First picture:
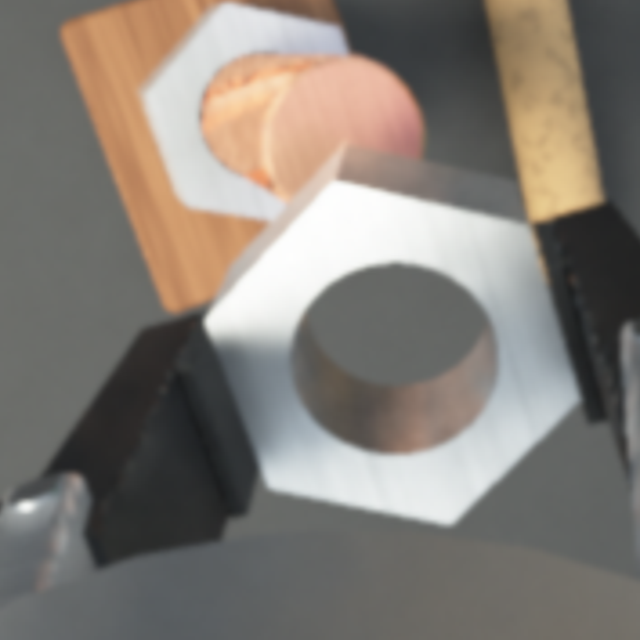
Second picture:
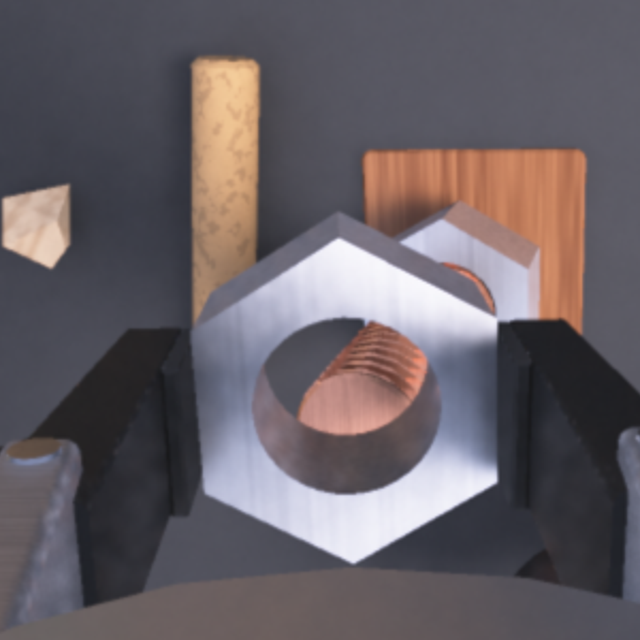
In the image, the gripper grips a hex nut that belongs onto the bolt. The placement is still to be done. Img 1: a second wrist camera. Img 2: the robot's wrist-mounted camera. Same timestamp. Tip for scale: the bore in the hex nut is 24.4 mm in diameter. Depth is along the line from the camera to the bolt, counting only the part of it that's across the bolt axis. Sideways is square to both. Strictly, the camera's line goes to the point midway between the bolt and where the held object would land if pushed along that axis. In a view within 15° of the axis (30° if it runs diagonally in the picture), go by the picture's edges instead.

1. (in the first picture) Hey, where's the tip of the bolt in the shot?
x=346, y=142
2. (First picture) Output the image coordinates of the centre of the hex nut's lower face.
x=397, y=300
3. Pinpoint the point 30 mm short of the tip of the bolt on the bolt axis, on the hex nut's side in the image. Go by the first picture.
x=406, y=160
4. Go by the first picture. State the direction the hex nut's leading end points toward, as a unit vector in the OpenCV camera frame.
[-0.01, -0.29, 0.96]
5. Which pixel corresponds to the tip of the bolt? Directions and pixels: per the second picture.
x=359, y=438
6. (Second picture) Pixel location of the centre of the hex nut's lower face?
x=345, y=358
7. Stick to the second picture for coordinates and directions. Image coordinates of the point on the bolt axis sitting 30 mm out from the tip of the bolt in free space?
x=296, y=530
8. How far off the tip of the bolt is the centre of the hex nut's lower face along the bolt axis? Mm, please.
13.8 mm
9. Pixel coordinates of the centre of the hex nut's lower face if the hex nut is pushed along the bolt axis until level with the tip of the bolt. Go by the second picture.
x=371, y=327
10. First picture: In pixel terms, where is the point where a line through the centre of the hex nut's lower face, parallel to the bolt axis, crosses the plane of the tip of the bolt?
x=371, y=282
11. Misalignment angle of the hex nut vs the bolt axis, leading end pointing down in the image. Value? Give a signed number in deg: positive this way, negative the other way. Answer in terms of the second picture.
4
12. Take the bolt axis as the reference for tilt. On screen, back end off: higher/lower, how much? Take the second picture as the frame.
Higher, 4°
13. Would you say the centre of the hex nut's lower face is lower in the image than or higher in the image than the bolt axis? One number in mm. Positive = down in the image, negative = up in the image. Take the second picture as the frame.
-20.1
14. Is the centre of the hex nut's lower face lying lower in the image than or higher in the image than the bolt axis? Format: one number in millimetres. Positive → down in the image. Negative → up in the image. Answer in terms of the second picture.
-20.1
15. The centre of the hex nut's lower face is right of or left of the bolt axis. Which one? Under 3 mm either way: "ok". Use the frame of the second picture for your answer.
ok
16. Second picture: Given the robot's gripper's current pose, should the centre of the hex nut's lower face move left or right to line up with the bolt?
Left
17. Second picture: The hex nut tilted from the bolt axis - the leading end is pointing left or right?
Left
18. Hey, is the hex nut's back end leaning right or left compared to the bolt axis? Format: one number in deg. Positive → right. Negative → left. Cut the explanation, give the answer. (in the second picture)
18
